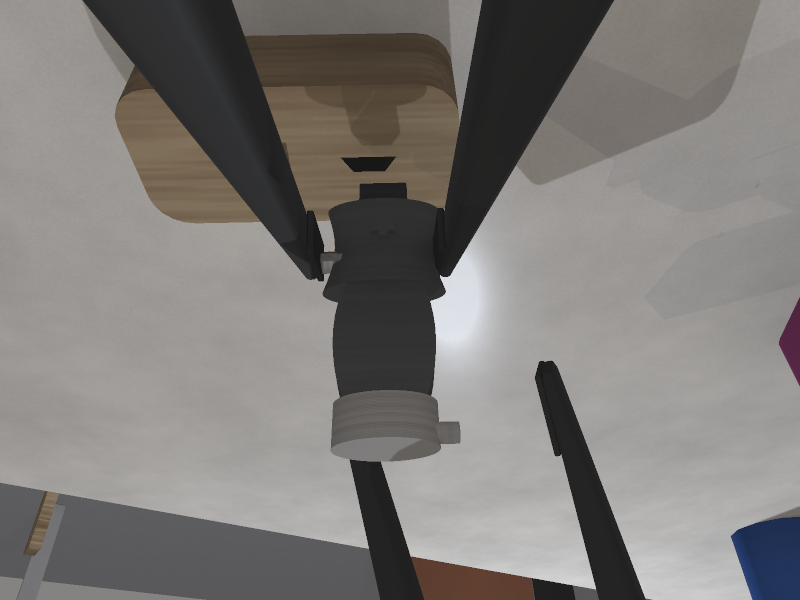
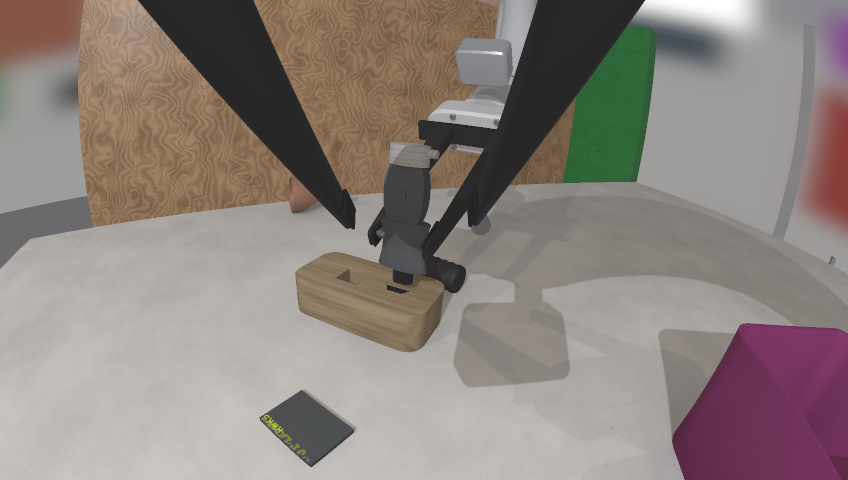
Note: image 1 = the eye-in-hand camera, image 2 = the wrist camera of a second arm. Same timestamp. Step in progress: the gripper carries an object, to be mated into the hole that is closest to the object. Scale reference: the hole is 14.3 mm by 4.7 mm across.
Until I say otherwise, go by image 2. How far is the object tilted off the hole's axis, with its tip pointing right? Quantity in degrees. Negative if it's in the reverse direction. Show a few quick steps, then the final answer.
Tip at (400, 282)
50 mm back along its center line: (407, 188)
If it were straight, that would be at (407, 188)
The difference has a component of 0.0 px right
At about 2.15 px/mm, that's 0.0 / 2.15 = 0.0 mm
Its back end leans asin(0.0 / 50) = 0° that way
=> 0
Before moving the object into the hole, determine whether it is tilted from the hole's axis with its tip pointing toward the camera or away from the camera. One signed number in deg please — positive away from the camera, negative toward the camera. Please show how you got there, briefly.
If it were straight, the object would be seen about 61° from end-on
It's seen about 61° from end-on
Its back end leans 61 - 61 = 0°
=> 0
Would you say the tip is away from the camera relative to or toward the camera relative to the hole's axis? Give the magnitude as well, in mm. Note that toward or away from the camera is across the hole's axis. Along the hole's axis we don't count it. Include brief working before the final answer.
Image 2: tip at (400, 282), hole at (396, 289)
Image 1: tip at (383, 187), hole at (368, 164)
Let g be the gap along the axis, d the offset away from image 2's camera, and s the offset to the right in image 2
s ≈ 2.3 mm
In image 2 it looks 3.9 mm out along the axis: 0.86 g + 0.51 d = 3.9
In image 1 it looks 5.7 mm out along the axis: 0.63 g - 0.68 d - 0.37 s = 5.7
Solving: g = 6.6 mm, d = -3.5 mm
=> Toward, 3.5 mm
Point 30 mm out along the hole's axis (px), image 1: (367, 249)
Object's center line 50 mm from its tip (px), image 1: (384, 353)
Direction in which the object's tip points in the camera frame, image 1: [-0.02, -0.79, 0.62]
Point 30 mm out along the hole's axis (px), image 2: (399, 238)
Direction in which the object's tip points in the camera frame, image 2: [-0.08, 0.92, 0.38]
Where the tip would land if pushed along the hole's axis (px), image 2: (400, 293)
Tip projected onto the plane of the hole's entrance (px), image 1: (383, 170)
